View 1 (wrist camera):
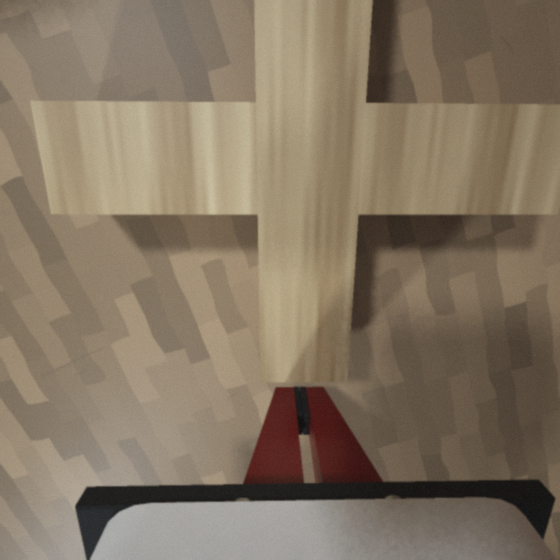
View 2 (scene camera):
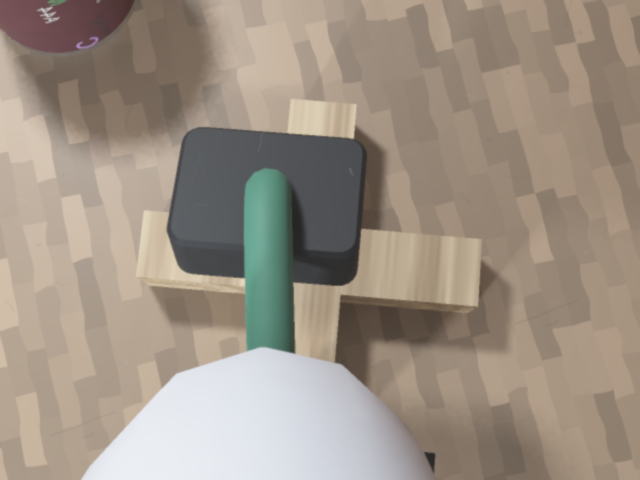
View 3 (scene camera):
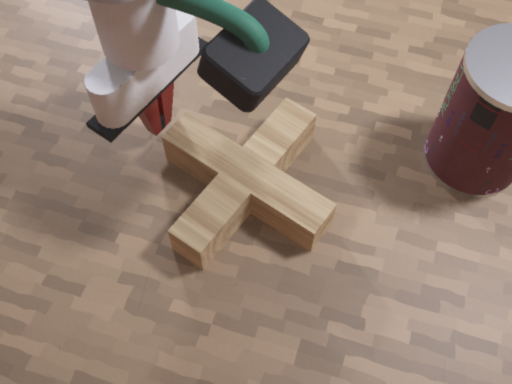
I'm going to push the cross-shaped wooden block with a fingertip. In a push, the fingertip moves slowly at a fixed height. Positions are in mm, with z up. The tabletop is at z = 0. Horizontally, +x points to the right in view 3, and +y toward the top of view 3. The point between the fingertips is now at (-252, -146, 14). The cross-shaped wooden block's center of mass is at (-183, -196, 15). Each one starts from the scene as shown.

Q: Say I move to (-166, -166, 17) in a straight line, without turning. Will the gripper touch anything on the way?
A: Yes

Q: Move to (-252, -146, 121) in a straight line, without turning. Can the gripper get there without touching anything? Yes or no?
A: Yes

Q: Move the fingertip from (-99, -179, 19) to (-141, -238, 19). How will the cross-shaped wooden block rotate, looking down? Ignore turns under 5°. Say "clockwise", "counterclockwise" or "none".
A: clockwise

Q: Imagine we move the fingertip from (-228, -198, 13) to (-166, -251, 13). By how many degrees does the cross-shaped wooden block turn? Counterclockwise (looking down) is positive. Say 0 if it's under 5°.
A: 42

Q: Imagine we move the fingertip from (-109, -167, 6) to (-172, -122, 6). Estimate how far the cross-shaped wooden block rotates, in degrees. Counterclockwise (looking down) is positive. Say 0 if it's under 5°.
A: 35

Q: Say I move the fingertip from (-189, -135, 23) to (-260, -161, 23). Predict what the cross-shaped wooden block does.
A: It slides, and turns counterclockwise by about 20° (seen from above).

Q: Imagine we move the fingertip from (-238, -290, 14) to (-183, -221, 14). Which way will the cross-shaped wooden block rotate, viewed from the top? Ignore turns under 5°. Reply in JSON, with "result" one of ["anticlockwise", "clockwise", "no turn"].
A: {"result": "anticlockwise"}

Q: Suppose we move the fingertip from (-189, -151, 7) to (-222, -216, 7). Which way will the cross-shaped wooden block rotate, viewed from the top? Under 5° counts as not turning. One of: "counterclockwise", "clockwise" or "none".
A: counterclockwise
